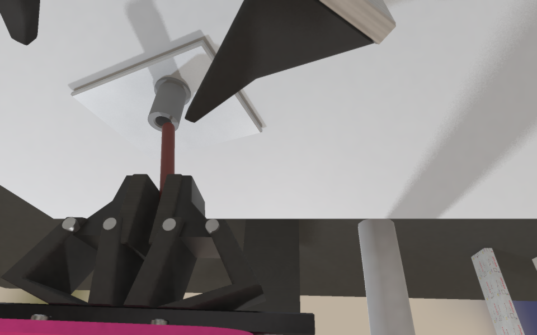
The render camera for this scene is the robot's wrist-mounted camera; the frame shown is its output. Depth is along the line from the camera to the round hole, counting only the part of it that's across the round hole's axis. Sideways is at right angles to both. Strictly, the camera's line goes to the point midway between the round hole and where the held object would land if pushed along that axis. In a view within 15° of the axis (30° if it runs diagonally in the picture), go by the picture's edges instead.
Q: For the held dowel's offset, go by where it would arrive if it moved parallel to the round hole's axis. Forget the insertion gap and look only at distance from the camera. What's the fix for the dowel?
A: Move it away from the camera.
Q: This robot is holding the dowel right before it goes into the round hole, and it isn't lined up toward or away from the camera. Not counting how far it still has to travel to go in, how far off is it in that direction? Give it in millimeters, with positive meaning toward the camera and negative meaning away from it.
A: +2 mm
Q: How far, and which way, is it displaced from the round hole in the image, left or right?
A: 3 mm right
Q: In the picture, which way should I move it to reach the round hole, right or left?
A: left
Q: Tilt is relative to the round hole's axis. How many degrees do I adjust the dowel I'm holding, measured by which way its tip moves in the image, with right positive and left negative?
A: 11°
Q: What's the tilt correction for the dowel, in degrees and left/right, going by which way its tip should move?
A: 11° right
